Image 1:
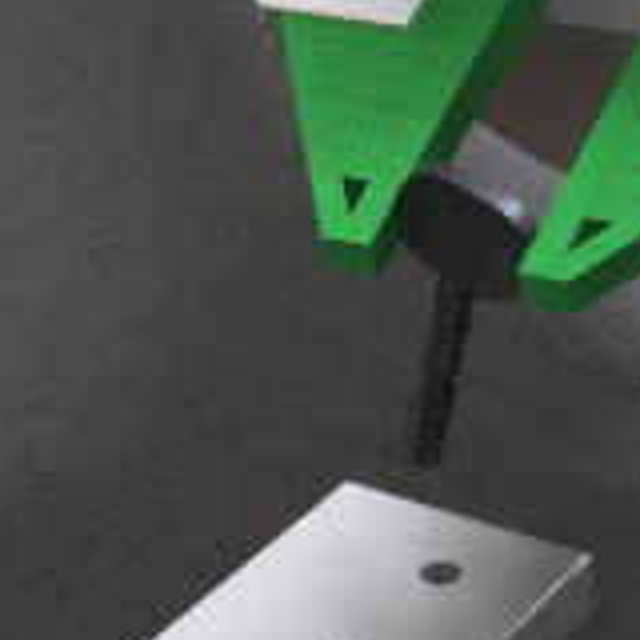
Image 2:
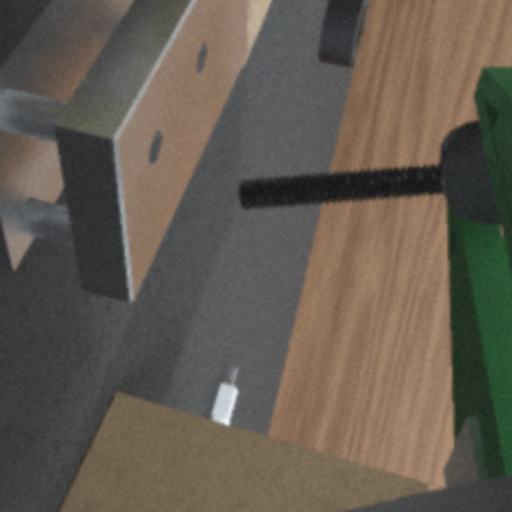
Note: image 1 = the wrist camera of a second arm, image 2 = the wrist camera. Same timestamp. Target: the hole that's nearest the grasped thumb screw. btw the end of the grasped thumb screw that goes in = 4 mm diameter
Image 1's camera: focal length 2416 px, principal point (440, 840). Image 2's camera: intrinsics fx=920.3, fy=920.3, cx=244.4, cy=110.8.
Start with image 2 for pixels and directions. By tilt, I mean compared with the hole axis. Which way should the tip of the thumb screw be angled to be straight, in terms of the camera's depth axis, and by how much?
Toward the camera, 9.3°
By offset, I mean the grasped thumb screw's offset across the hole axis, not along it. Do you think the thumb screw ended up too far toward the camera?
No
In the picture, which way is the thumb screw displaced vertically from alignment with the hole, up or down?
Down
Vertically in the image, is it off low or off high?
Low
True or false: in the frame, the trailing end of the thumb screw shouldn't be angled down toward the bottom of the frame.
False
